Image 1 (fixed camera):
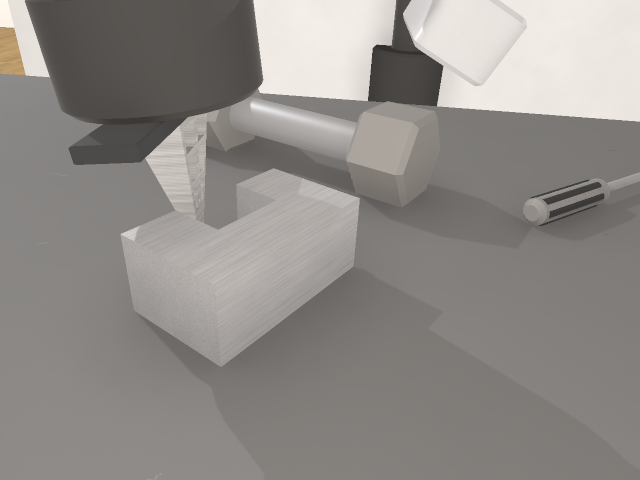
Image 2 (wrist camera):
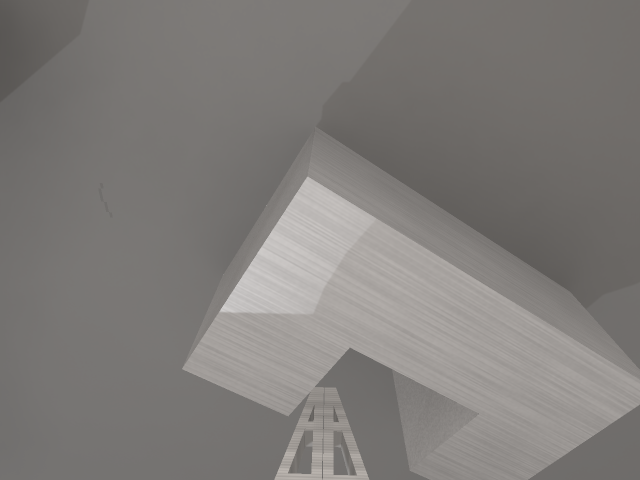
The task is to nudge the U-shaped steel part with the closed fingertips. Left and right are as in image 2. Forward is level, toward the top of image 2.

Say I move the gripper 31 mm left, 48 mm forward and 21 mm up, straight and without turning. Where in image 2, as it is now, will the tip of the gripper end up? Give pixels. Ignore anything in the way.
(155, 296)

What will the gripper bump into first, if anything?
The U-shaped steel part

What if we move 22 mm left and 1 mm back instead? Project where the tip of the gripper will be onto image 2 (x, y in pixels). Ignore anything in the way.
(247, 392)
